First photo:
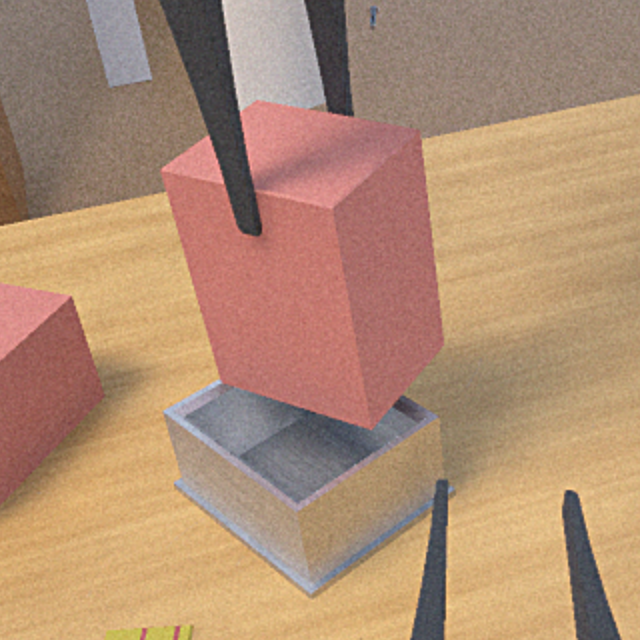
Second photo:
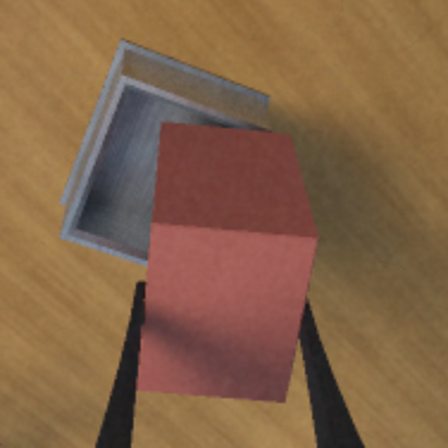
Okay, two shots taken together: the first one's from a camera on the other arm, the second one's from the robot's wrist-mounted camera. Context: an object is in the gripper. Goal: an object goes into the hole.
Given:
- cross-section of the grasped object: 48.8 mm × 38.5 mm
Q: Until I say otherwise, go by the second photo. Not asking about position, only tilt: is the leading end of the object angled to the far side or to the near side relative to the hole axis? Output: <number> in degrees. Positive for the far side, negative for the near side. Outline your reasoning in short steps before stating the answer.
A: If it were straight, the object would be seen about 27° from end-on
It's seen about 26° from end-on
Its back end leans 27 - 26 = 1° to the near side, so its leading end points to the far side
Answer: 1
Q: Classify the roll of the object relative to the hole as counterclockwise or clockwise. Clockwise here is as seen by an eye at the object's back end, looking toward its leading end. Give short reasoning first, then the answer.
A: Across its leading end, its midline runs from (156, 194) to (275, 206)
Matched to the hole, that would run from (159, 179) to (270, 220)
So it's rolled about 16° counterclockwise
Answer: counterclockwise
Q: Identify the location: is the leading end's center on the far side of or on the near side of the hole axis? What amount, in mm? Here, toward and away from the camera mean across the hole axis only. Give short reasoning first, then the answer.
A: The second photo: leading end at (216, 200), hole at (162, 185)
The first photo: leading end at (334, 365), hole at (298, 413)
Let g be the gap along the axis, d the offset away from the second photo's camera, and s the offset to the right in the second photo
s ≈ 16.4 mm
In the second photo it looks 4.7 mm out along the axis: 0.44 g + 0.9 d - 0.06 s = 4.7
In the first photo it looks 11.5 mm out along the axis: 0.78 g - 0.33 d + 0.53 s = 11.5
Solving: g = 5.2 mm, d = 3.8 mm
Answer: far side, 3.8 mm
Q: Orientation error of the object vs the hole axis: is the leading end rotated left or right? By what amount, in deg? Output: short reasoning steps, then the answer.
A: Leading end at (216, 200)
50 mm back along its center line: (220, 285)
If it were straight, that would be at (227, 287)
The difference has a component of 6.8 px left
At about 3.87 px/mm, that's 6.8 / 3.87 = 1.8 mm
Its back end leans asin(1.8 / 50) = 2° that way, so its leading end points right
Answer: right, 2 degrees
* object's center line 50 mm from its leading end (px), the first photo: (302, 206)
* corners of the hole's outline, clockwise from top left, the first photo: (183, 410), (298, 344), (417, 417), (299, 496)
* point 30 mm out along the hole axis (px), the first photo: (281, 322)
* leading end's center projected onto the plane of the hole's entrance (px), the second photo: (215, 192)
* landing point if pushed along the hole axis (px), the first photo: (336, 380)
